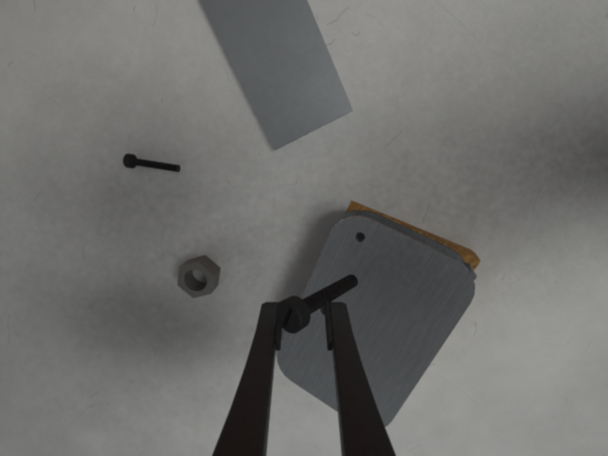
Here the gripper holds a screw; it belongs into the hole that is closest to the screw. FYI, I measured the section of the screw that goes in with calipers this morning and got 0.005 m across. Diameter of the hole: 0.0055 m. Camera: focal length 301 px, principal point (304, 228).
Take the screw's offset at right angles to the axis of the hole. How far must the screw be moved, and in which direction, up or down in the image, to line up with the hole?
1.6 mm up

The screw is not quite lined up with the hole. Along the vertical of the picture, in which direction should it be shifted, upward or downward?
Upward

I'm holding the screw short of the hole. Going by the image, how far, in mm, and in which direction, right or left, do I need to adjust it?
9.2 mm, left

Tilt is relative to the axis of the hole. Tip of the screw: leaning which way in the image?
Right
